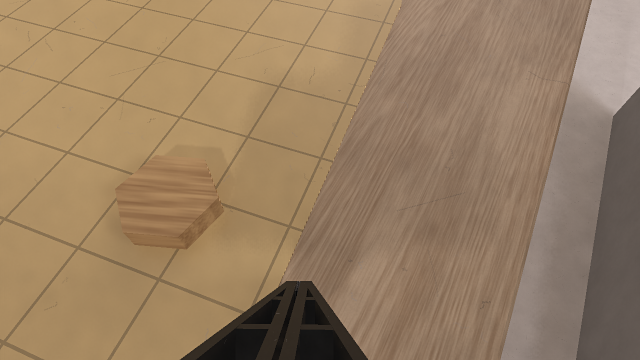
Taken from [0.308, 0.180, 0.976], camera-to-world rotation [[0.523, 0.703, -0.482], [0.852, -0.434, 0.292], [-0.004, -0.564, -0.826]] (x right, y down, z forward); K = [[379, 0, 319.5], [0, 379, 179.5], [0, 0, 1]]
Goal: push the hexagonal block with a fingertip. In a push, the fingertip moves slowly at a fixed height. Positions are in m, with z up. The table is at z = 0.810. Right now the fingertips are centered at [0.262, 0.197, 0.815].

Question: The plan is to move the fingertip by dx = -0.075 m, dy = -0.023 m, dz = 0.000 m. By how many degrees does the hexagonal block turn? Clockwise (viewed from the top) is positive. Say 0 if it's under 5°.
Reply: -28

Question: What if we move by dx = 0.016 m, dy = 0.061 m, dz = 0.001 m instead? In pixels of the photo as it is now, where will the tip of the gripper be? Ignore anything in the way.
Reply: [436, 258]
